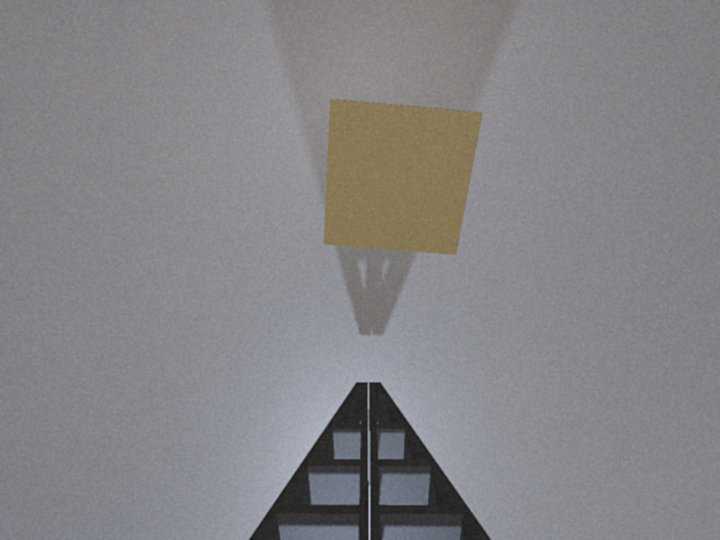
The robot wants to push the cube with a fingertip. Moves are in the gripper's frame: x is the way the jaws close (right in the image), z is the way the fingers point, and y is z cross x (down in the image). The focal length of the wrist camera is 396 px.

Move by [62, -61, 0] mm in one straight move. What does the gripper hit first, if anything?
Nothing

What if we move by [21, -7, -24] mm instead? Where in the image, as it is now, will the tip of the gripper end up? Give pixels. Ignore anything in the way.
[483, 460]
